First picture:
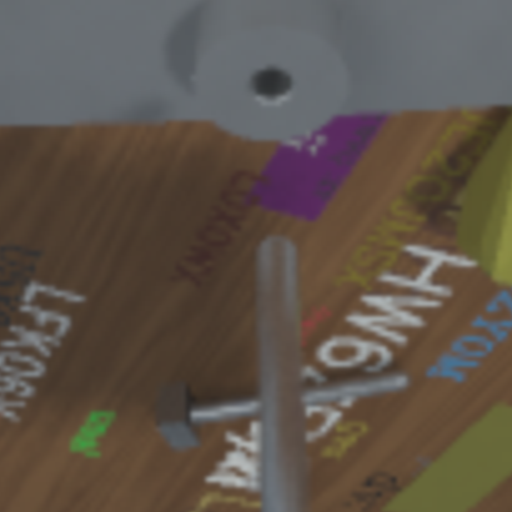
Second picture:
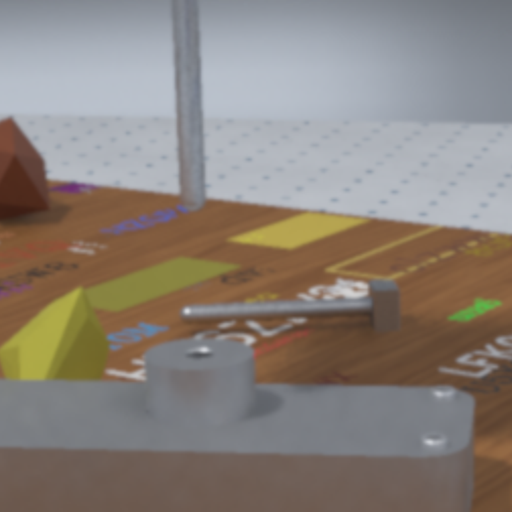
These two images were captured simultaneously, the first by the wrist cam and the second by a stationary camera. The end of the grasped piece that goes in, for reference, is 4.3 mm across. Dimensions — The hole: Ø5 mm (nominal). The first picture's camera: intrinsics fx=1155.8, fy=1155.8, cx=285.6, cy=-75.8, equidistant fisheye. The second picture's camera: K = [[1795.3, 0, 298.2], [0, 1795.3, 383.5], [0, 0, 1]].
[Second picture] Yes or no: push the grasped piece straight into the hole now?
Yes. It's lined up and straight, so guide it straight in.
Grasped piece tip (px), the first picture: [276, 241]
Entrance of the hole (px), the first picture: [271, 85]
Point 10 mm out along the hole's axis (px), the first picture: [273, 144]
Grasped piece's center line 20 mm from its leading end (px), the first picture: [281, 401]
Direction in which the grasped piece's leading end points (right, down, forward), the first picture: [-0.03, -0.55, 0.83]
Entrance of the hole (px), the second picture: [199, 353]
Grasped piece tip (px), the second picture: [193, 211]
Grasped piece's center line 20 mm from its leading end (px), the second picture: [188, 90]
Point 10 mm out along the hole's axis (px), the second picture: [196, 296]
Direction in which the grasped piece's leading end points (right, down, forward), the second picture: [0.02, 0.95, 0.30]
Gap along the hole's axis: 24.5 mm
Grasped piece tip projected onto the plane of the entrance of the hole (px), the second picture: [199, 353]
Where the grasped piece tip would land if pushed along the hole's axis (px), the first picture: [271, 87]
